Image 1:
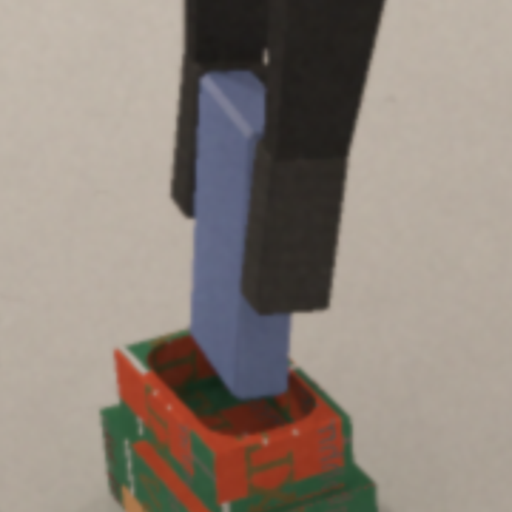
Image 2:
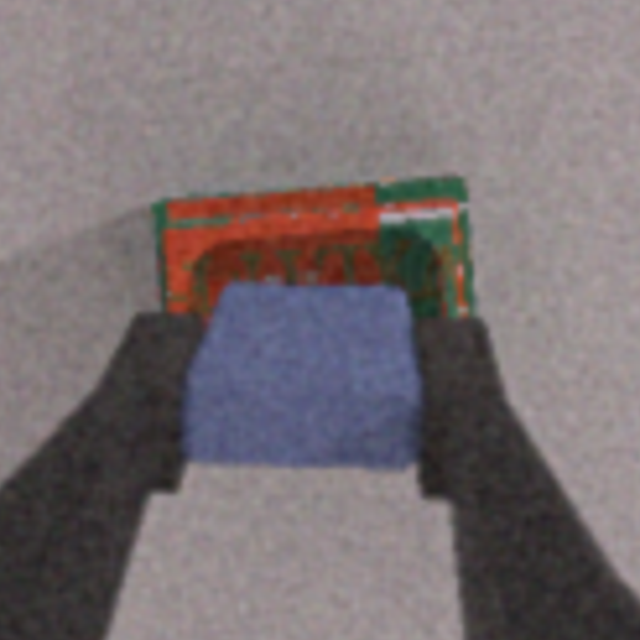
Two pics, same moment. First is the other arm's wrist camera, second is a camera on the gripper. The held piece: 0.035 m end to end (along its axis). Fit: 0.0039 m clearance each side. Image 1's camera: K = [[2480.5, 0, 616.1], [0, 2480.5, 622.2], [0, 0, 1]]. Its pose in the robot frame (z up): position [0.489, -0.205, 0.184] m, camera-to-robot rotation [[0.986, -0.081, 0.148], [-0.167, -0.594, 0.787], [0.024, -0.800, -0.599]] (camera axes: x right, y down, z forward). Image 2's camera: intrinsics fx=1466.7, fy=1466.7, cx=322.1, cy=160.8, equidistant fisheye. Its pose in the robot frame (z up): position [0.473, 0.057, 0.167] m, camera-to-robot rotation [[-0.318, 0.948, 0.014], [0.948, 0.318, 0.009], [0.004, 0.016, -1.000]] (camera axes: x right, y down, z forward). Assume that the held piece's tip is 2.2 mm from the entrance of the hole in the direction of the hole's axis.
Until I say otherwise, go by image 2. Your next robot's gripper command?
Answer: Swing the held piece's back end 7° toward the top of the picture, pivoting on its tip. Roll it 6° anticlockwise, as seen from its back end. Then push it straight in.
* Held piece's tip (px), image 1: (237,364)
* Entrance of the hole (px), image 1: (230,380)
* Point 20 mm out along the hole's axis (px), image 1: (218,236)
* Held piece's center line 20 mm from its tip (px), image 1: (245,217)
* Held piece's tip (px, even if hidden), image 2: (313,318)
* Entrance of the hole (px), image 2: (317,306)
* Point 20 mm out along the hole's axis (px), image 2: (317,332)
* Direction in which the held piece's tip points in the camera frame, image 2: [0.02, -0.13, 0.99]
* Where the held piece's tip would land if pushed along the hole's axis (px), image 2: (313,315)
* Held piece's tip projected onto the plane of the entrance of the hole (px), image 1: (238,380)
